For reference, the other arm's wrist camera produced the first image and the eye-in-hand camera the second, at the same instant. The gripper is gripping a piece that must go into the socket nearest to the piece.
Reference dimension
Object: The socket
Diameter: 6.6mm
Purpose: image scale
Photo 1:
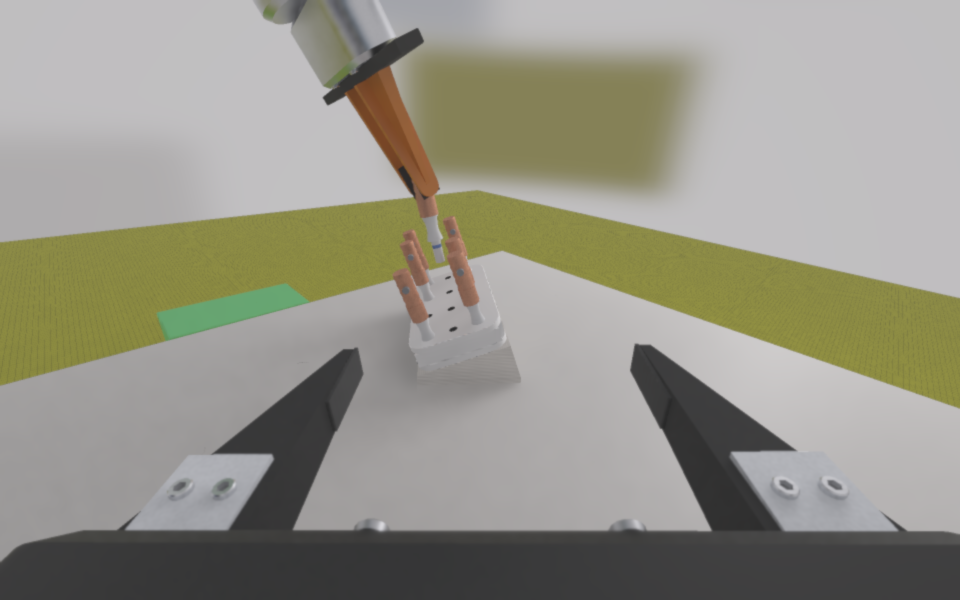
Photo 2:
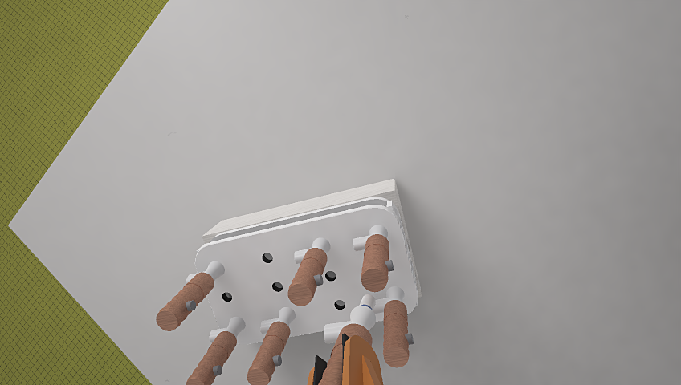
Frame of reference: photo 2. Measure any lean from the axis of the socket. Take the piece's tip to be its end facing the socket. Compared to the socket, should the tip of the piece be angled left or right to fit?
Left.
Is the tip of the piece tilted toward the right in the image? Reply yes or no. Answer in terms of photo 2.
yes
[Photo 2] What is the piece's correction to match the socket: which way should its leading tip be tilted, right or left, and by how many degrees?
Left, 6 degrees
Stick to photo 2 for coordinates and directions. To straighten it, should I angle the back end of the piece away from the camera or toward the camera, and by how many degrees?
Away from the camera, 5 degrees
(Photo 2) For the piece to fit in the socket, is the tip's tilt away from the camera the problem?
Yes
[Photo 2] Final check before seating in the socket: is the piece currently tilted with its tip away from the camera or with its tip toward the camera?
It is tilted with its tip 5° away from the camera.
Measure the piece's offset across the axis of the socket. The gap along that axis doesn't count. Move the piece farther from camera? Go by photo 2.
Yes
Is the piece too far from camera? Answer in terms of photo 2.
No
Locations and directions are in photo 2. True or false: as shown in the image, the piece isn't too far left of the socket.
False
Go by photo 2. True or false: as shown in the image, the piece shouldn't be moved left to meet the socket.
True
